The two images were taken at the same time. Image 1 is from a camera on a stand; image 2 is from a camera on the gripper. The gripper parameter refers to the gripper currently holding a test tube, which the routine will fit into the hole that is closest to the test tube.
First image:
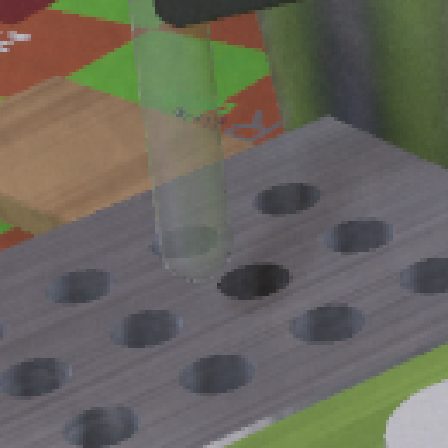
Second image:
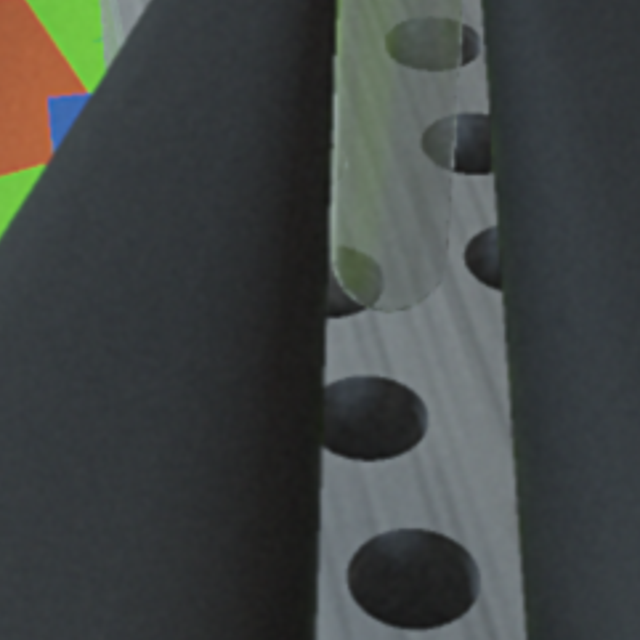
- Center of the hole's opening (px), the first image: x=217, y=374
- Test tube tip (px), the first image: x=199, y=277
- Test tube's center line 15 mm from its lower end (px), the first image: x=185, y=158
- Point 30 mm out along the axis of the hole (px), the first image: x=182, y=145
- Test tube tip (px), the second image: x=387, y=296
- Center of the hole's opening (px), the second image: x=367, y=417
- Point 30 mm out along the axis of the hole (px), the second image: x=367, y=106
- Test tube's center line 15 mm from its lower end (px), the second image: x=394, y=141
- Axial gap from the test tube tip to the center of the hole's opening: 12 mm
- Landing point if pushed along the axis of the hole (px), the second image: x=386, y=418
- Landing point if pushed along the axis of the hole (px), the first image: x=213, y=368
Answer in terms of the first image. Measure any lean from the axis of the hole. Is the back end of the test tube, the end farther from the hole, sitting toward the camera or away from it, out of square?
Away from it
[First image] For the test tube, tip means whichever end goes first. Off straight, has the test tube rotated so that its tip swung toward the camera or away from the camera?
Toward the camera
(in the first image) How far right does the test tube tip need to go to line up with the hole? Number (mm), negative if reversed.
0
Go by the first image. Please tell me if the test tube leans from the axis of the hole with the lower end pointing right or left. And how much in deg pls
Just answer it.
2 degrees left
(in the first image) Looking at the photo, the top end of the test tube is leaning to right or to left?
right
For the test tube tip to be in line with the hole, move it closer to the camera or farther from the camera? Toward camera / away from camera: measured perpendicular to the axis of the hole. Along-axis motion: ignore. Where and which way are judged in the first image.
Closer
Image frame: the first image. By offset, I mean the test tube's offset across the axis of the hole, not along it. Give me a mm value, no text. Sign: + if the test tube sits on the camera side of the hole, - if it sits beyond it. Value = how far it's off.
-1
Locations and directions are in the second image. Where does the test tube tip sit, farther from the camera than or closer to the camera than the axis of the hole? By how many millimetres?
0 mm
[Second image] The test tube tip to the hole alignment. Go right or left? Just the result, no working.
Left
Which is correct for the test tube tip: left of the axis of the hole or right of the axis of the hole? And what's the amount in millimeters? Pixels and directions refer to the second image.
2 mm right
